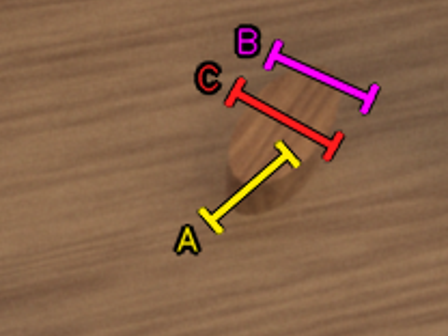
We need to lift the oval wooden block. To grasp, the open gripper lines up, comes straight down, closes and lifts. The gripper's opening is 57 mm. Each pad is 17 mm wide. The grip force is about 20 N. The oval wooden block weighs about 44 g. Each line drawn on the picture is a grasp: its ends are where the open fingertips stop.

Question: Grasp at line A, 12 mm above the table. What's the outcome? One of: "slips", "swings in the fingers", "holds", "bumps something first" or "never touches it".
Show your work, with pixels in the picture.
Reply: Open fingertips: (210, 220) and (287, 154)
Way in: a finger hits the oval wooden block at (280, 129).
Answer: bumps something first
